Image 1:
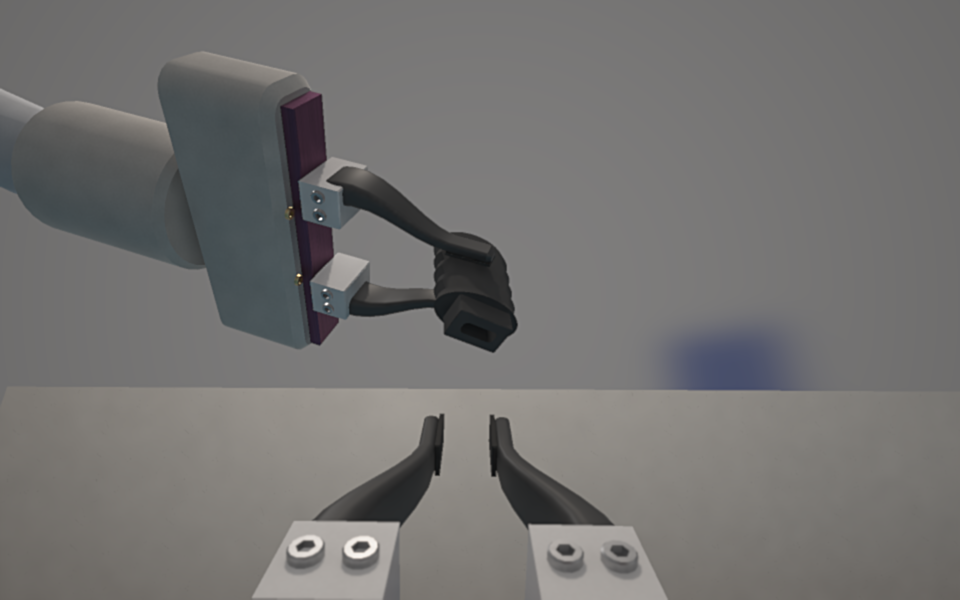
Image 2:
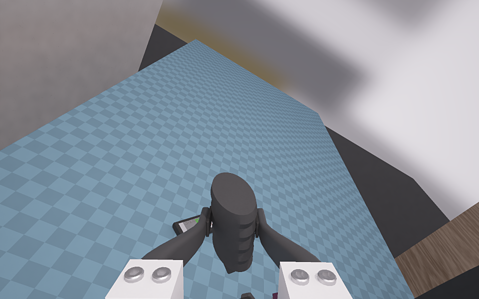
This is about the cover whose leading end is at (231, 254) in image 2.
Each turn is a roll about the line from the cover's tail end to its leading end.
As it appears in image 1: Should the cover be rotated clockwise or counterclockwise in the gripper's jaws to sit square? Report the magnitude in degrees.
Counterclockwise, 24°
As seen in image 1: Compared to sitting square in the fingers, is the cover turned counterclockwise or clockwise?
Clockwise
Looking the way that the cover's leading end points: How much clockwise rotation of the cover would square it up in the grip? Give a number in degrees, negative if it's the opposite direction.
24
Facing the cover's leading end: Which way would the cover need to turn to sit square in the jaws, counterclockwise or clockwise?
Counterclockwise
